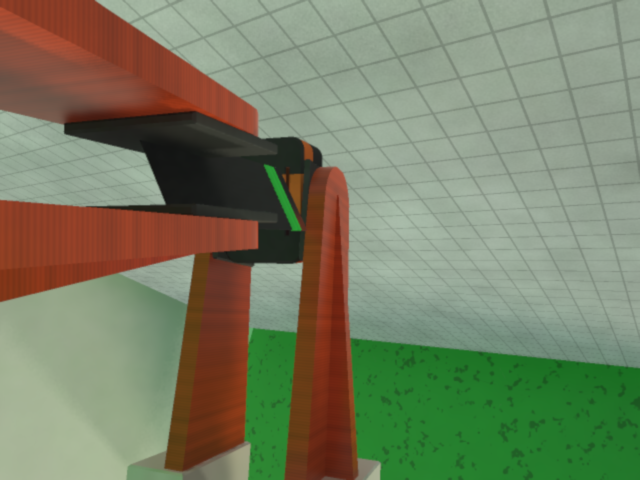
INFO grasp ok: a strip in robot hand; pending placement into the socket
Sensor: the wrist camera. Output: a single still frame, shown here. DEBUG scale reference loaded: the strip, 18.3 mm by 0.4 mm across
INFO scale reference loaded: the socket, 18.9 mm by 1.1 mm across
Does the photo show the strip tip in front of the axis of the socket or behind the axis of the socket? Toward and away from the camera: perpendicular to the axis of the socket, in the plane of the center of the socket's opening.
In front
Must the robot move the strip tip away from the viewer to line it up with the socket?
Yes
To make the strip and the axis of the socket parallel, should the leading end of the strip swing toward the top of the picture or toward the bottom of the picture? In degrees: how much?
0 degrees
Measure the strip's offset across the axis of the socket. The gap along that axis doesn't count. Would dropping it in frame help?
Yes
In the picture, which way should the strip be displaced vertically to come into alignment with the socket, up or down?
Down
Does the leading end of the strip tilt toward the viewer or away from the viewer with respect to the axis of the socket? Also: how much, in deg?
0 degrees
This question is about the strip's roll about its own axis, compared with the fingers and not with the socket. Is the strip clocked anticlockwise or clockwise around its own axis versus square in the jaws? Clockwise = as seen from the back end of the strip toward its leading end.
Anticlockwise
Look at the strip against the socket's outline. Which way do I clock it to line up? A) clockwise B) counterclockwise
A
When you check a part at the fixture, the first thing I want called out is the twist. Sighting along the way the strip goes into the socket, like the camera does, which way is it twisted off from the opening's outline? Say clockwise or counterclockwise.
counterclockwise
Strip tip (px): (292, 199)
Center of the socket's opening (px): (287, 201)
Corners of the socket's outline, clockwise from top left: (285, 167), (289, 167), (289, 235), (285, 235)
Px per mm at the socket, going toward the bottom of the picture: 3.6
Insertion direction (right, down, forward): [0.33, 0.01, 0.94]
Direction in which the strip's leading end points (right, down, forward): [0.33, 0.01, 0.94]
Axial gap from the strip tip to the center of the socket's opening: 4.4 mm
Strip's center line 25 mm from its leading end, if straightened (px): (249, 191)
